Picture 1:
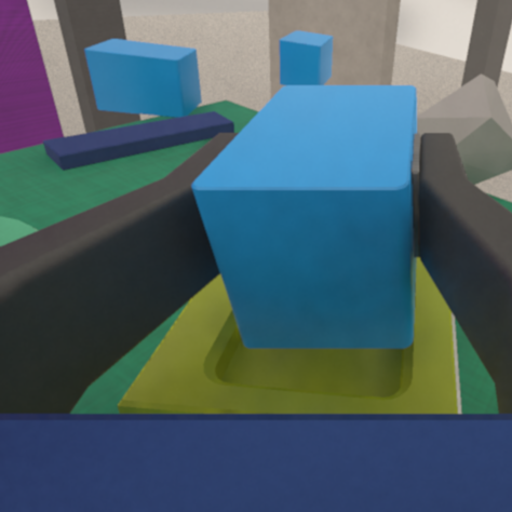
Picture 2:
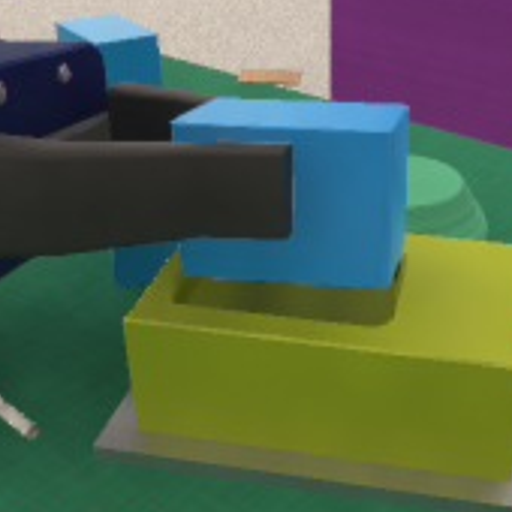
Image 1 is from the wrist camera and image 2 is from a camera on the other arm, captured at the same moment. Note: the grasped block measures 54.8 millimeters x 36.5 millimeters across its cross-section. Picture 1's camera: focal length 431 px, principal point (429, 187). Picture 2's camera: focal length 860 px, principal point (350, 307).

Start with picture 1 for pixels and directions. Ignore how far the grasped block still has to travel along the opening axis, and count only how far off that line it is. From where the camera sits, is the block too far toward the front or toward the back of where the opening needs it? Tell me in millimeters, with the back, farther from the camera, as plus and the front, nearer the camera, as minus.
+2.3 mm

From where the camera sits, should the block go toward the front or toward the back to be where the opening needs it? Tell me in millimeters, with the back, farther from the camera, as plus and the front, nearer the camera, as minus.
-2.3 mm

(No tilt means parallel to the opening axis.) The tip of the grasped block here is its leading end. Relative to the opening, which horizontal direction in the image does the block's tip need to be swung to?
Left

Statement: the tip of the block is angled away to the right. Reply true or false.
true

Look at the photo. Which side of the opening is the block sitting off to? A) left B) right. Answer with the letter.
B
